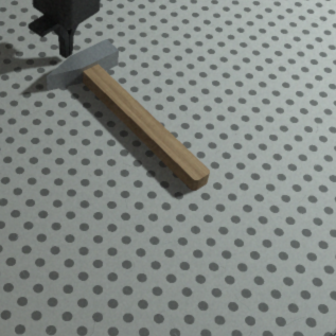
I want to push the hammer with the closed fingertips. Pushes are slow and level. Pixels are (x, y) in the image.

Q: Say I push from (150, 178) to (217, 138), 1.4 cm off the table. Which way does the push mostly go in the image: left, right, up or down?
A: right

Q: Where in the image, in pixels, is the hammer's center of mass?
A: (93, 71)

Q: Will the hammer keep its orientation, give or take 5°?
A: No
